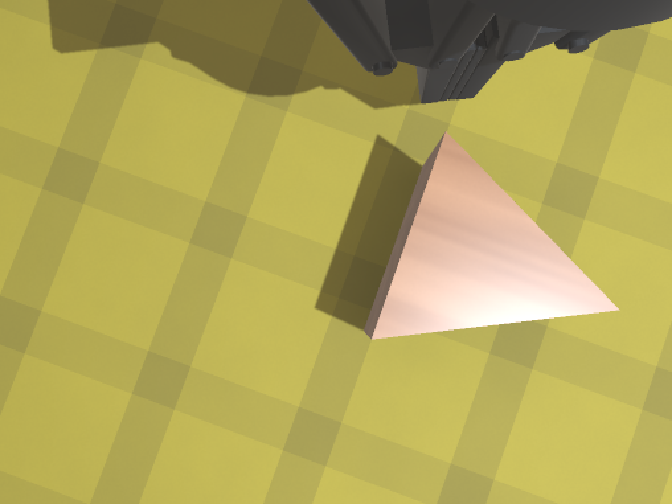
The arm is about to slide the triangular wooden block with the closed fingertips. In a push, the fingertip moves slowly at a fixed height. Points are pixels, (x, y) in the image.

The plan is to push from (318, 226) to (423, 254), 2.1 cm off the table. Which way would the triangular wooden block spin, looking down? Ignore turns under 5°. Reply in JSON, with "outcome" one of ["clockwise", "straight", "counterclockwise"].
{"outcome": "straight"}
